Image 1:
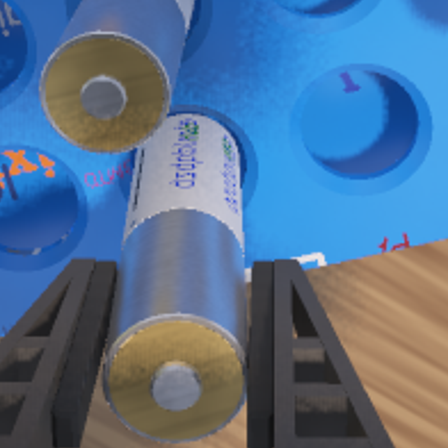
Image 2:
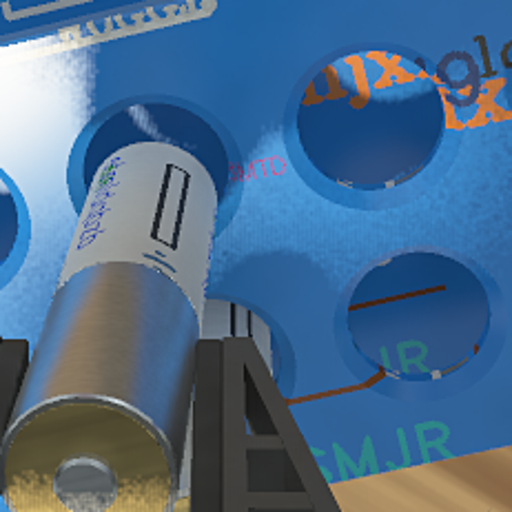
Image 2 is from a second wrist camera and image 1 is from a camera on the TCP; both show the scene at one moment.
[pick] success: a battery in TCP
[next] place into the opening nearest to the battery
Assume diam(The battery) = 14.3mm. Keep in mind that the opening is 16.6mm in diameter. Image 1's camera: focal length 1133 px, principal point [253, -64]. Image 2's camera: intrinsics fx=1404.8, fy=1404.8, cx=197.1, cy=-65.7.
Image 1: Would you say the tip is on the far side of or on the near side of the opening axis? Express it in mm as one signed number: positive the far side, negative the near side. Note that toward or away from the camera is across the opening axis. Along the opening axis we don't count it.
-2.1
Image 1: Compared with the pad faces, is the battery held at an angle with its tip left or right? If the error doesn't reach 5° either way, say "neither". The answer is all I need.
neither
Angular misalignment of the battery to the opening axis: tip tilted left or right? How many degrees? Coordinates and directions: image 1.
Left, 3°
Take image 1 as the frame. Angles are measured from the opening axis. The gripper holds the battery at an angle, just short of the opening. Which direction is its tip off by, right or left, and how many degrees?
Left, 3 degrees
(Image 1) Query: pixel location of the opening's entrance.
[187, 170]
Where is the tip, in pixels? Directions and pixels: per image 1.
[187, 160]
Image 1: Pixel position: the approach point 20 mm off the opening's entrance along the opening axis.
[175, 241]
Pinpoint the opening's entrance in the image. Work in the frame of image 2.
[155, 177]
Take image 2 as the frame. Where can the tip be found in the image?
[153, 200]
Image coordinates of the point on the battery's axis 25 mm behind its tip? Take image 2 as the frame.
[126, 314]
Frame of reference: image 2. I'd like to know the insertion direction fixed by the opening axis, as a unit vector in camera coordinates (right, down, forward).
[0.02, -0.24, 0.97]
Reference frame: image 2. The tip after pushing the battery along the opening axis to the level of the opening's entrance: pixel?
[154, 195]
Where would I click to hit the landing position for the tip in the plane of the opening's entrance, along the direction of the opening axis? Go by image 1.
[188, 156]
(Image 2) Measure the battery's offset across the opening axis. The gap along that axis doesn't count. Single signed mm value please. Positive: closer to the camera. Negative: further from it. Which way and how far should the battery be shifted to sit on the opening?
2.1
